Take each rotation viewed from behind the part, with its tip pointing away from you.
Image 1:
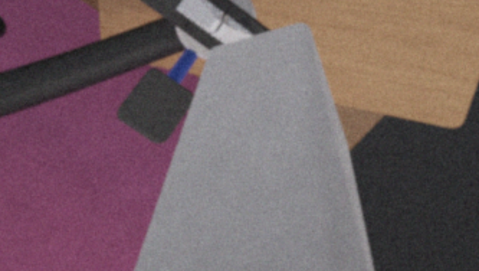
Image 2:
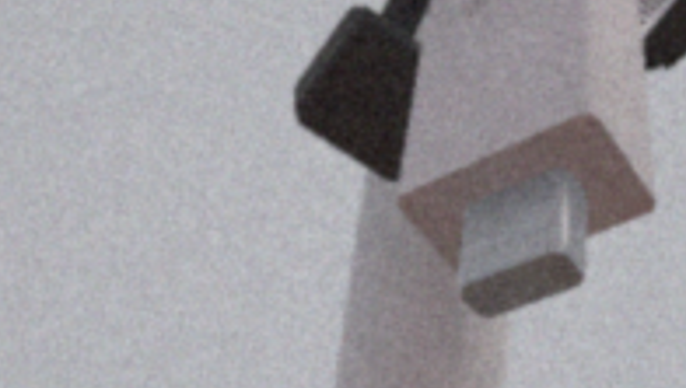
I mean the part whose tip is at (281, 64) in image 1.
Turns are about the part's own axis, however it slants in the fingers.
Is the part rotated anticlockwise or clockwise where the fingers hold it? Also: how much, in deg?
18° anticlockwise
